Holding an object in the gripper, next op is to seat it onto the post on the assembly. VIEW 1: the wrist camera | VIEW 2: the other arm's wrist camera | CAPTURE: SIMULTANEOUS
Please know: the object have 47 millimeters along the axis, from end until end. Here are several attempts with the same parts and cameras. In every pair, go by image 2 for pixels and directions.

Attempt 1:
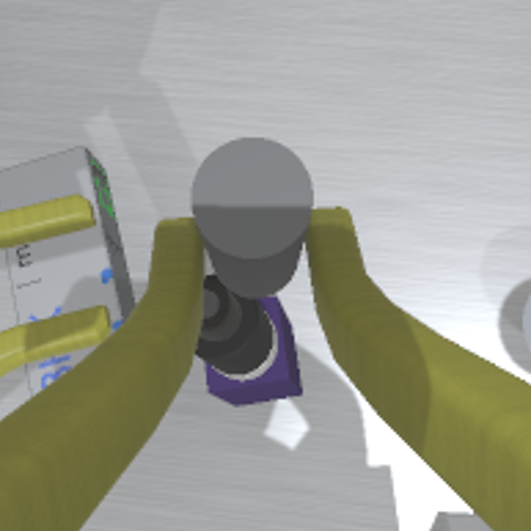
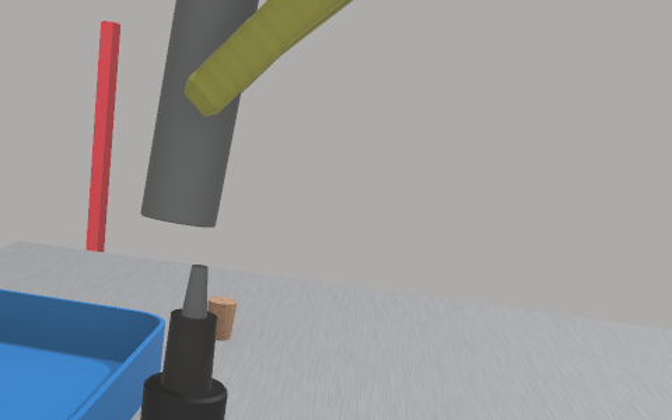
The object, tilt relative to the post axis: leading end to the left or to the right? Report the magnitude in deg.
4.2° left

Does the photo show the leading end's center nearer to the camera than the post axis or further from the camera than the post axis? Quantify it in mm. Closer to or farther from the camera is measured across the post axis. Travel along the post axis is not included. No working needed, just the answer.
10.3 mm further

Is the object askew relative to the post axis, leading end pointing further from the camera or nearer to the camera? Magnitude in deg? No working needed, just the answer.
5.3° nearer
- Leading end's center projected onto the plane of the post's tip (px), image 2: (174, 251)

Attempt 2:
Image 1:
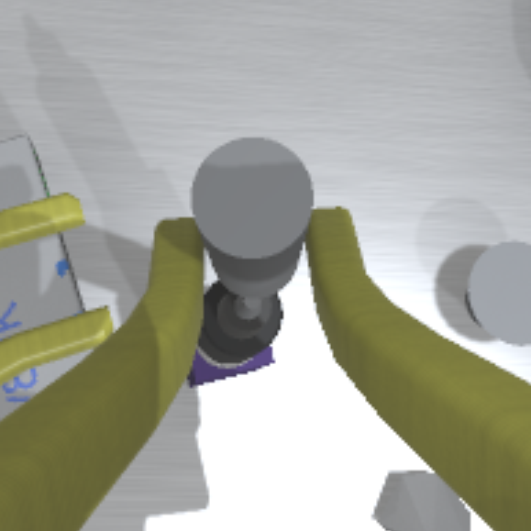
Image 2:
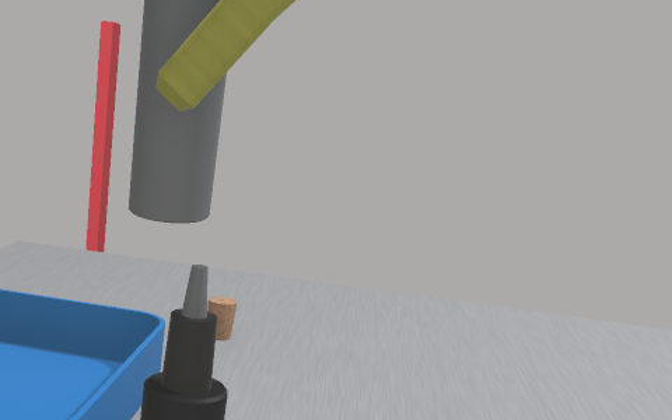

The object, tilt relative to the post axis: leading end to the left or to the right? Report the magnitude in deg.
0.0°

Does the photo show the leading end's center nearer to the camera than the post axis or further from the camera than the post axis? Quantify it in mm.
0.6 mm further

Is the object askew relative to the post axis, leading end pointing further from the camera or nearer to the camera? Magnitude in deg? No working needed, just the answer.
5.7° further
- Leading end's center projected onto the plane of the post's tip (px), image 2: (163, 262)

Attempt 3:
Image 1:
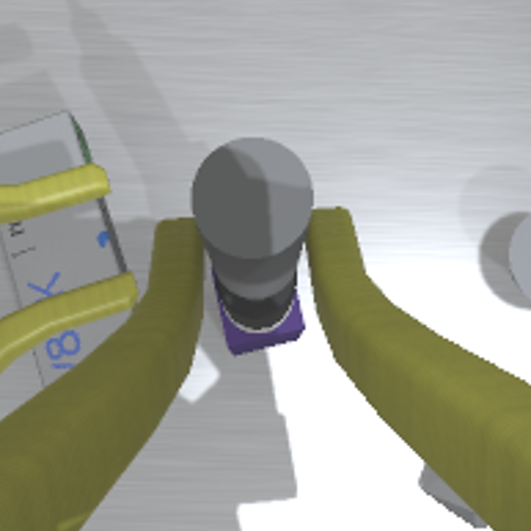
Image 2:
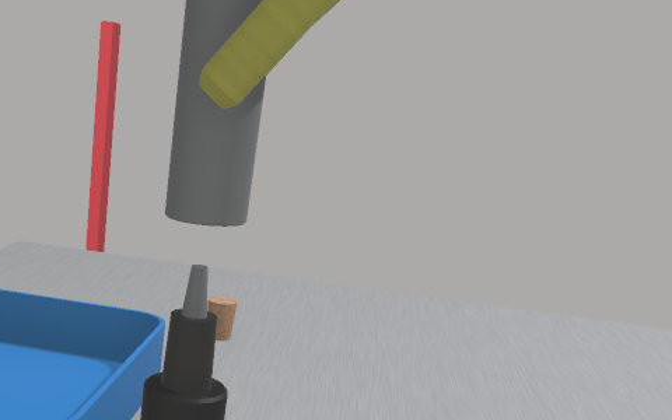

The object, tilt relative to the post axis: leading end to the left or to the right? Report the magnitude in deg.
0.0°

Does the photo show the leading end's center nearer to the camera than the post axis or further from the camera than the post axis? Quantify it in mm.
0.0 mm

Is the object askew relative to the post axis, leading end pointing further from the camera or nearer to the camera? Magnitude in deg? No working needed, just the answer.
0.0°
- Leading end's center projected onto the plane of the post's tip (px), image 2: (199, 266)
